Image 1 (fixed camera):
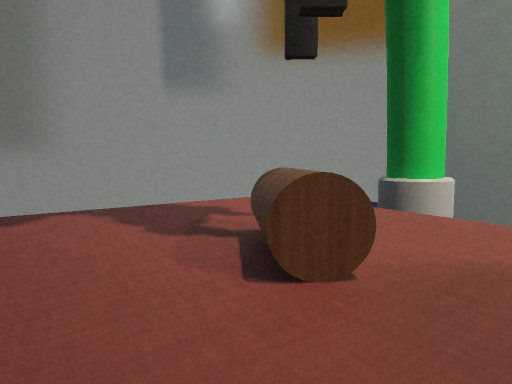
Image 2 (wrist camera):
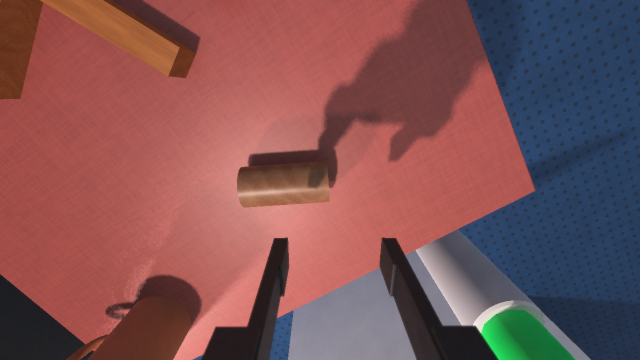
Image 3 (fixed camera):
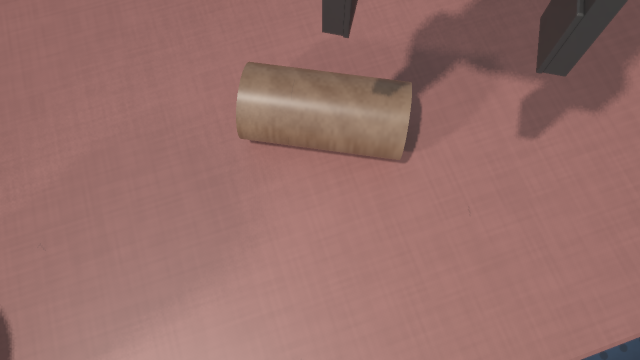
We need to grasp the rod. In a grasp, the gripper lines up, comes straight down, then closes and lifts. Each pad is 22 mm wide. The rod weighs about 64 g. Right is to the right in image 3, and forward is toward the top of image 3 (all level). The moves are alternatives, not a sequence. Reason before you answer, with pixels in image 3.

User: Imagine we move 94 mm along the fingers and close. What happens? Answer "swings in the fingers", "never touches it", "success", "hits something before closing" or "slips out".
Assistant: Open fingertips: (343, 137) and (461, 160)
Their height above the table: 21 mm
Way in: a finger hits the rod at (346, 100).
Answer: hits something before closing

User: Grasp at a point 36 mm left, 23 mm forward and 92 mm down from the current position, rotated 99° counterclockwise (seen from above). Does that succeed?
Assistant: Open fingertips: (327, 160) and (334, 57)
Their height above the table: 23 mm
Way in: clear.
The fingers overlap it by 17 mm from their tips.
Width at the pads: 40 mm
Once gripped, the pads press on it about 15° from head-on.
Weight: about 64 g
Center of mass: (324, 111), 3 mm horizontally from the middle of where it's gripped
The pads can hold that.
Answer: Yes.

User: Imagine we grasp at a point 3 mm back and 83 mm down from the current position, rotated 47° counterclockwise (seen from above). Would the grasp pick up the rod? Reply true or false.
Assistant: Open fingertips: (355, 177) and (455, 113)
Their height above the table: 32 mm
Way in: clear.
The fingers overlap it by 7 mm from their tips.
They meet a corner or a slope.
That's too steep for friction to hold.
Answer: false

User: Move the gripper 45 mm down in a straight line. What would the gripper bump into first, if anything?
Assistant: Path of the gripper's tip: (444, 28) to (420, 98)
Height above the table: 115 mm to 71 mm
Nothing is in the way.
Answer: Nothing

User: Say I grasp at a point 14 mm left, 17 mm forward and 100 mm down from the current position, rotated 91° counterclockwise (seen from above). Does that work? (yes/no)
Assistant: Open fingertips: (362, 175) and (381, 75)
Their height above the table: 15 mm
Way in: clear.
The fingers overlap it by 25 mm from their tips.
Width at the pads: 40 mm
Once gripped, the pads press on it head-on.
Weight: about 64 g
Center of mass: (324, 111), 25 mm horizontally from the middle of where it's gripped
The pads can hold that.
Answer: yes
